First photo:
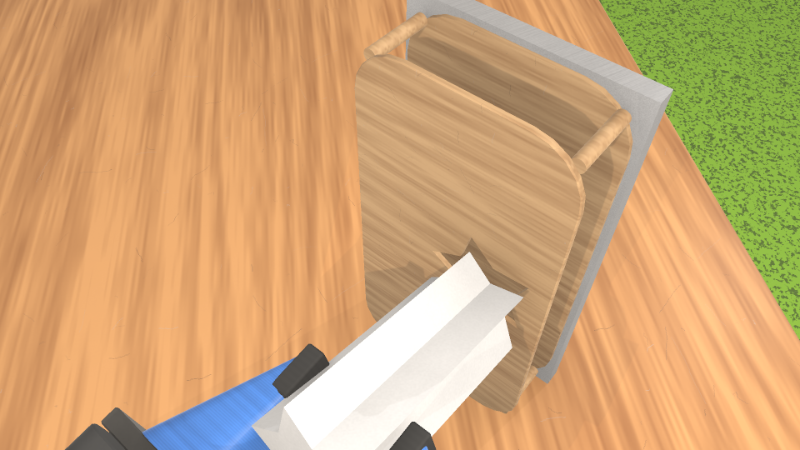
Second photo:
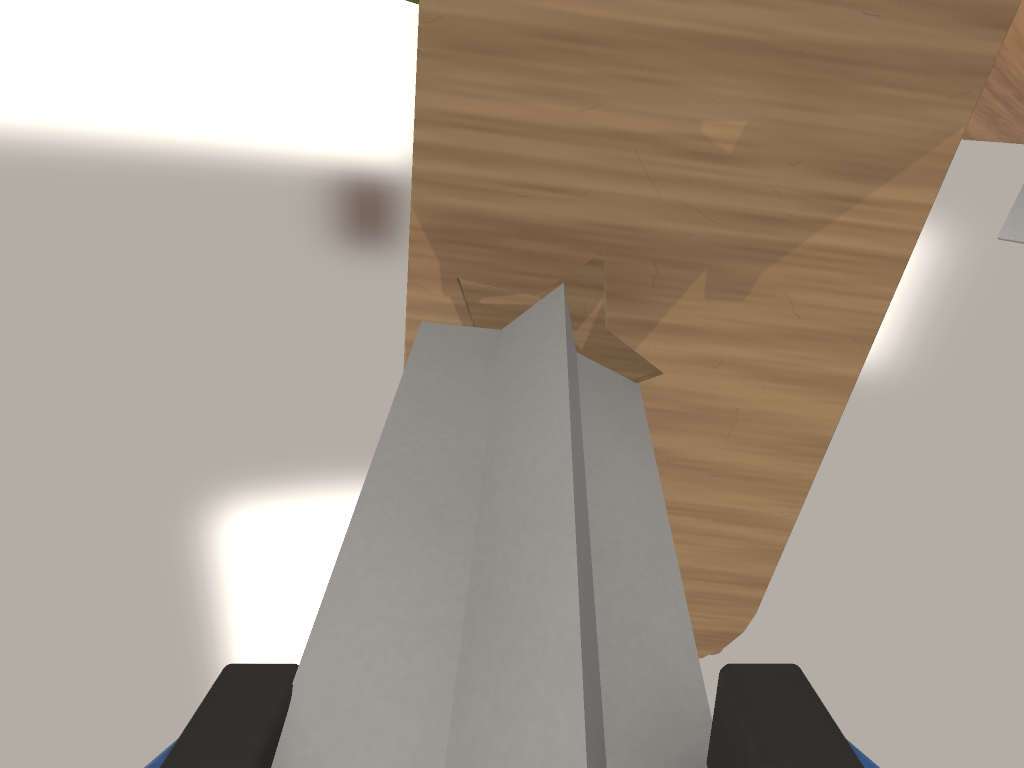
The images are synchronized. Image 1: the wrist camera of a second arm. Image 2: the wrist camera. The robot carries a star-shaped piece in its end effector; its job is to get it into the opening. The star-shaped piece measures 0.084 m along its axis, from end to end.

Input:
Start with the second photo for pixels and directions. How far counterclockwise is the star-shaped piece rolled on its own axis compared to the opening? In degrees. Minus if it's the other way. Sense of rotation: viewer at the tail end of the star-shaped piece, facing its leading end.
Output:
7

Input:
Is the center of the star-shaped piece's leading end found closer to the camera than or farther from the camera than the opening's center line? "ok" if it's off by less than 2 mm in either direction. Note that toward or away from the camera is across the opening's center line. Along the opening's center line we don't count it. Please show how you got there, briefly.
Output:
The second photo: leading end at (522, 381), opening at (546, 359)
The first photo: leading end at (477, 301), opening at (480, 282)
Let g be the gap along the axis, d the offset away from the second photo's camera, and s the offset to the right in the second photo
s ≈ -4.5 mm
In the second photo it looks 3.4 mm out along the axis: 0.38 g + 0.93 d + 0.06 s = 3.4
In the first photo it looks 5.7 mm out along the axis: 0.86 g - 0.45 d + 0.24 s = 5.7
Solving: g = 8.2 mm, d = 0.6 mm
Final answer: ok

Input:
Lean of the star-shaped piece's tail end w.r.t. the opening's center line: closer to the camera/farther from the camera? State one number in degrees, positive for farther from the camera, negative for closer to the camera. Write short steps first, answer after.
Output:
If it were straight, the star-shaped piece would be seen about 24° from end-on
It's seen about 38° from end-on
Its tail end leans 38 - 24 = 14° farther from the camera, so its leading end points closer to the camera
Final answer: 14

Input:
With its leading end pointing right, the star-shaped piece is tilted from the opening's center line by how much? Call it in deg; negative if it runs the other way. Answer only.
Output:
3
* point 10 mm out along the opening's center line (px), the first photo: (464, 300)
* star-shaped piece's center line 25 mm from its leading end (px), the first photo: (435, 341)
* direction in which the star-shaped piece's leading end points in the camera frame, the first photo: [0.61, -0.43, 0.67]
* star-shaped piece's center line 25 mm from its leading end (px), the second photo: (514, 498)
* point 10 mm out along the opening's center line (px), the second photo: (549, 381)
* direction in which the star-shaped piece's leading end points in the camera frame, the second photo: [0.05, -0.62, 0.79]
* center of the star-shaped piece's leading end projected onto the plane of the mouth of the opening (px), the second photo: (522, 363)
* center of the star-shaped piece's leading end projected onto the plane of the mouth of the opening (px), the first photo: (491, 286)
